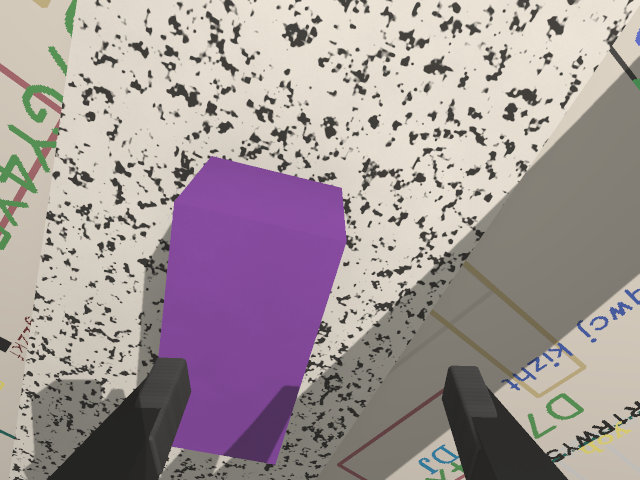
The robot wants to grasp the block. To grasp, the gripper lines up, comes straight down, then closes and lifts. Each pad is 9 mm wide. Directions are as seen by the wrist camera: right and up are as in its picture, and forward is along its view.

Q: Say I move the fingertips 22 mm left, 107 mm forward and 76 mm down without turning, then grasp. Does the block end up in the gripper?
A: No.
